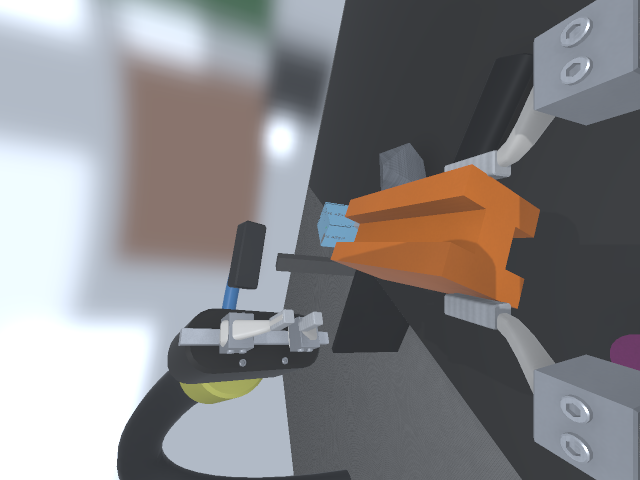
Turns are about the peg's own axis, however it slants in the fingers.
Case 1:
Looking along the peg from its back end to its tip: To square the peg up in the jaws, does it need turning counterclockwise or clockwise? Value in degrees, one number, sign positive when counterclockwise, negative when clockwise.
20
